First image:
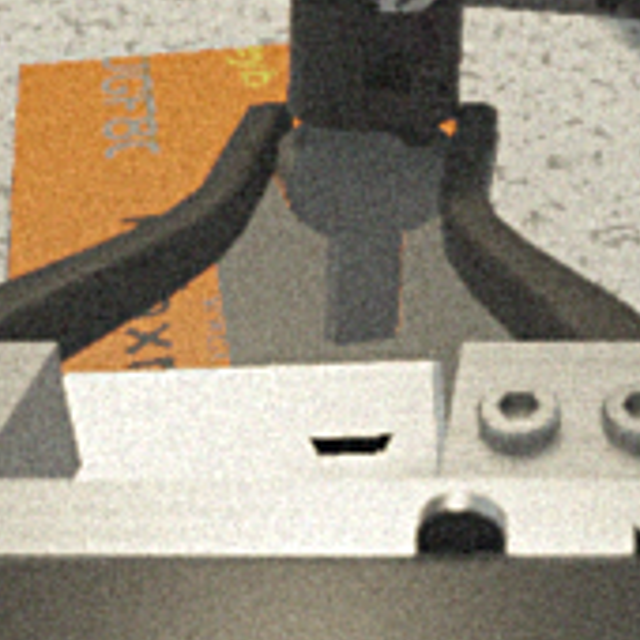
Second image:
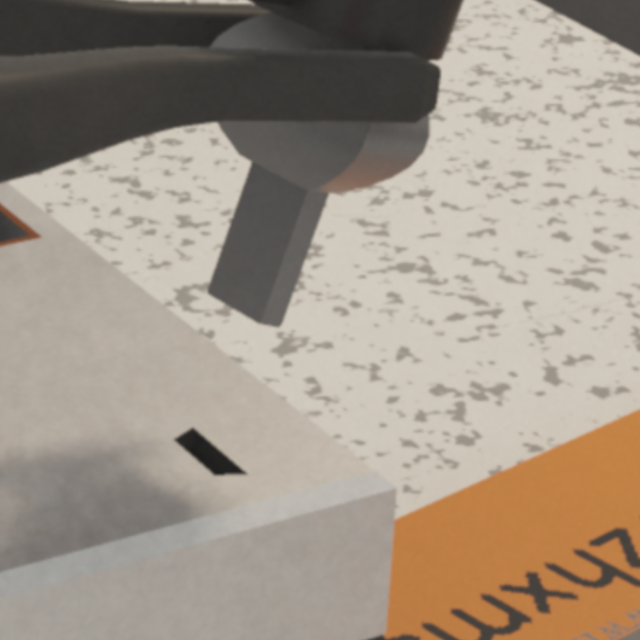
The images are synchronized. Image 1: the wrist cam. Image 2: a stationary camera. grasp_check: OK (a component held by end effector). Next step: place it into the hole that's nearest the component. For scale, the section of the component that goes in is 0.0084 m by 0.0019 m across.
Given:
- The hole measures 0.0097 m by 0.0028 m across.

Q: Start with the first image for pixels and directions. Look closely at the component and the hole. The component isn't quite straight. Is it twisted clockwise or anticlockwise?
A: anticlockwise
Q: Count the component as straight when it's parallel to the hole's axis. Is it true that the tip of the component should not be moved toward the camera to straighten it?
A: Yes
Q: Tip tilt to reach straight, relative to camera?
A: 20° away from the camera.
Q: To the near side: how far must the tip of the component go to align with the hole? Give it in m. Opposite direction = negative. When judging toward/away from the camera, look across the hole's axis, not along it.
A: 0.0023
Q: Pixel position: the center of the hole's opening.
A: [351, 445]
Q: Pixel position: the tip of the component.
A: [364, 338]
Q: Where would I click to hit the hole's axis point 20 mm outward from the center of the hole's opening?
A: [357, 316]
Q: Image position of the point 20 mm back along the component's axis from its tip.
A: [371, 161]
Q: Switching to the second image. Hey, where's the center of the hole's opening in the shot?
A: [206, 453]
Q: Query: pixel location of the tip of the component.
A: [239, 309]
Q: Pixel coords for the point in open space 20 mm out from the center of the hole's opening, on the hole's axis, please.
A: [213, 250]
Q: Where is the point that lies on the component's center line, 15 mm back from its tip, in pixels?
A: [297, 146]
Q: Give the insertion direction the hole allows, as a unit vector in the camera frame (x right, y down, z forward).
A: [0.03, 0.88, 0.48]
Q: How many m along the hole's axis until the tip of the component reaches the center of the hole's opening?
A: 0.0143 m
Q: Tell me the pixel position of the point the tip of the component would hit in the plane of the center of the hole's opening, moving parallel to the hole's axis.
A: [234, 452]
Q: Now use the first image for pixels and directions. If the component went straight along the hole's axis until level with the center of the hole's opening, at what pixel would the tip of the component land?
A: [359, 428]
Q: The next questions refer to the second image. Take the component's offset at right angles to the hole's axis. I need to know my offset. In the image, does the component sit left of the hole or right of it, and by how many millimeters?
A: Right of it, 2.4 mm
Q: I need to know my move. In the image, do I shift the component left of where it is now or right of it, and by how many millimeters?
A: Left of it, 2.4 mm
